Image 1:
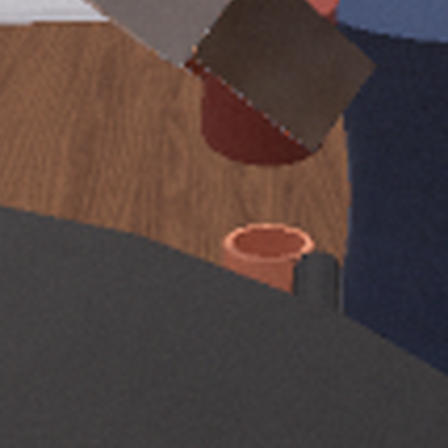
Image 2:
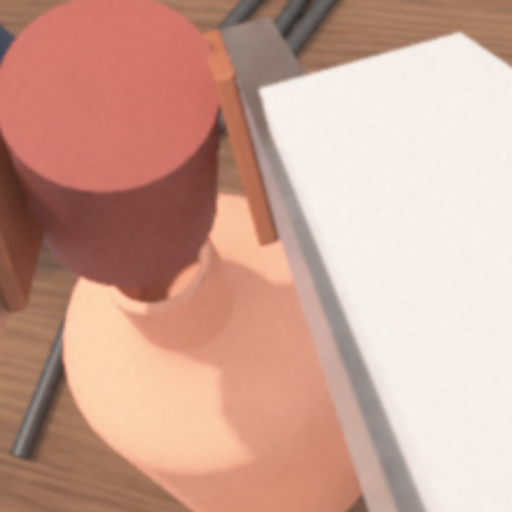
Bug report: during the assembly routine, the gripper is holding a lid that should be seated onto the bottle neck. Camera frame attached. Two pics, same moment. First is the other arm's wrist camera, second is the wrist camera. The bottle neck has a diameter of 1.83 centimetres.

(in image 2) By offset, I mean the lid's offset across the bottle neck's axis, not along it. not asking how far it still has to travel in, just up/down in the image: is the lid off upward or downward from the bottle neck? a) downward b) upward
a
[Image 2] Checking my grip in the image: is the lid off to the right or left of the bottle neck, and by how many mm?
Right, 3.4 mm
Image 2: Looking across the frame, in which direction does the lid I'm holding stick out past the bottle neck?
To the right.
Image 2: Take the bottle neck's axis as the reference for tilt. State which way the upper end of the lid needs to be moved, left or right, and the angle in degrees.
Left, 13 degrees
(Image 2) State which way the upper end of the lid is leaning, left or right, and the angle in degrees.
Right, 13 degrees
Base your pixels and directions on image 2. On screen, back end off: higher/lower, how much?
Lower, 3°
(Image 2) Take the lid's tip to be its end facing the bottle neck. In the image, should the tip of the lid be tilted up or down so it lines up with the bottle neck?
down
